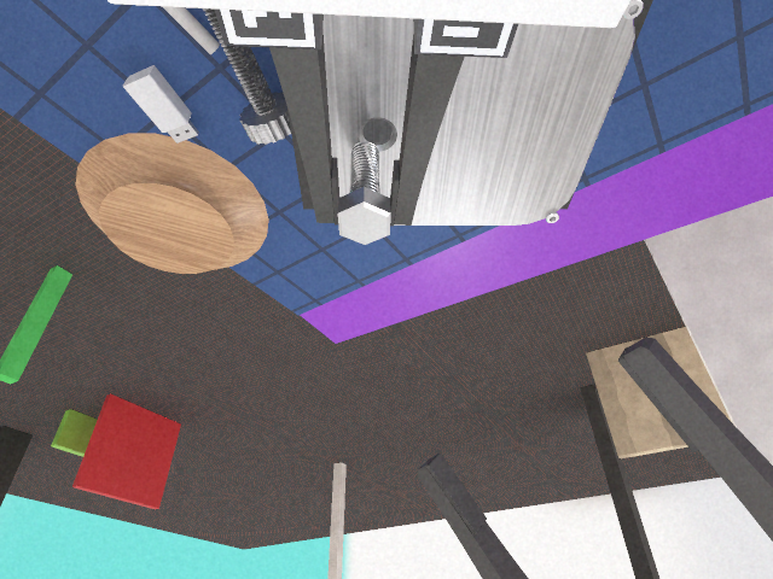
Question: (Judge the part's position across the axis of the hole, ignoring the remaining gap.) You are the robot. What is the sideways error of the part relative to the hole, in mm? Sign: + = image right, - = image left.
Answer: -4.2 mm
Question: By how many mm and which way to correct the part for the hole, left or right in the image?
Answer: 4.2 mm right
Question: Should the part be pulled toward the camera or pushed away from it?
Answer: pulled
